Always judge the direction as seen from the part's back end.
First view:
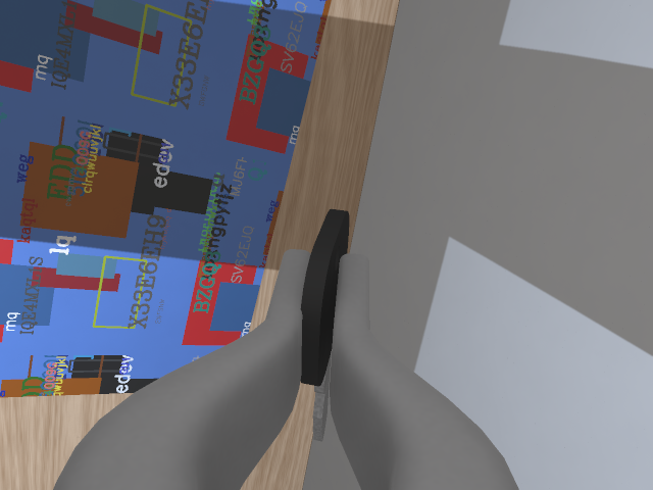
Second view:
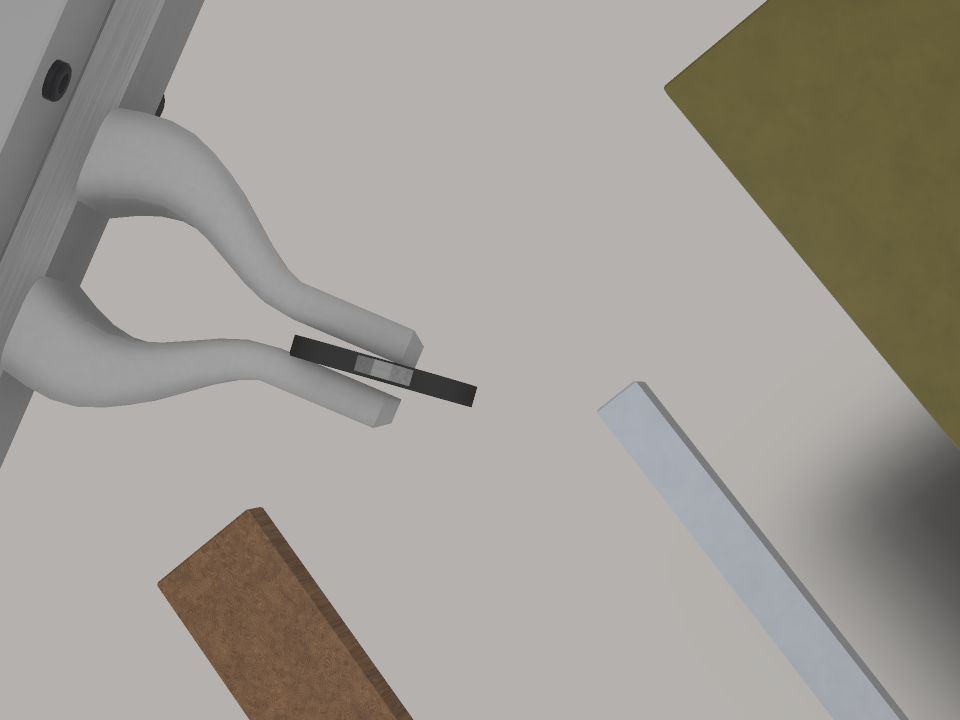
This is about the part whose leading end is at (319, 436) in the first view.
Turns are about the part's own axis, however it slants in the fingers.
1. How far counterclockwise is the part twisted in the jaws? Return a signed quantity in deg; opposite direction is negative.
-7
